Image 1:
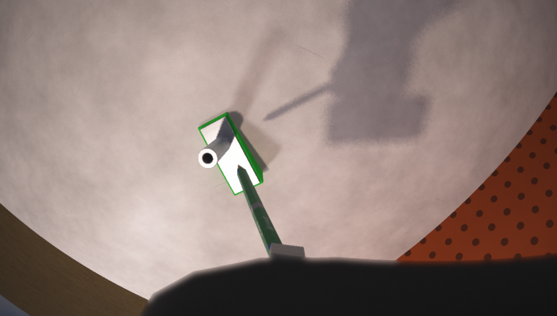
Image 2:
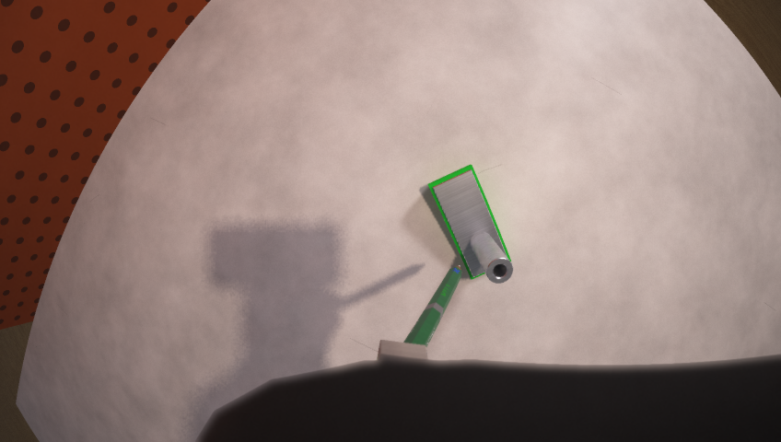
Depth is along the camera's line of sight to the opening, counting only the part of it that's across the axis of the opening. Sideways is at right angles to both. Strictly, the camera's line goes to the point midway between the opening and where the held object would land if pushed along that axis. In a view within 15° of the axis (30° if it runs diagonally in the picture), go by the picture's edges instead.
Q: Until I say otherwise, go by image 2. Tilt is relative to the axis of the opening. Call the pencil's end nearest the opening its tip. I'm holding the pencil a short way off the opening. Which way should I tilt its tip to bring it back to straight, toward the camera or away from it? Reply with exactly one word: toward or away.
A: toward
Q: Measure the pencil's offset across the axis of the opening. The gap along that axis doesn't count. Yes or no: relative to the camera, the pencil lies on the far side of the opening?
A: No
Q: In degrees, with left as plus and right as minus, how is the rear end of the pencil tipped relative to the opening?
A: +12°
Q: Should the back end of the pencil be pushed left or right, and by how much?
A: Right, 12°
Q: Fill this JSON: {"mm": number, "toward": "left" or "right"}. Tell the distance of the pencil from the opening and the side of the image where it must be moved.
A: {"mm": 18.3, "toward": "right"}
